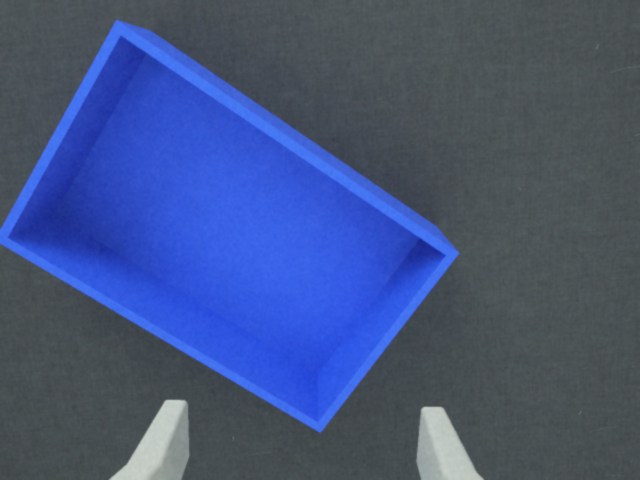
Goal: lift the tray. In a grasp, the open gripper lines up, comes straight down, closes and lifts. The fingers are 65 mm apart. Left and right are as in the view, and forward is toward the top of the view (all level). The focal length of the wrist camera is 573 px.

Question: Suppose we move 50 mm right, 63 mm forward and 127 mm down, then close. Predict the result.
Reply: A finger hits the tray on the way in.
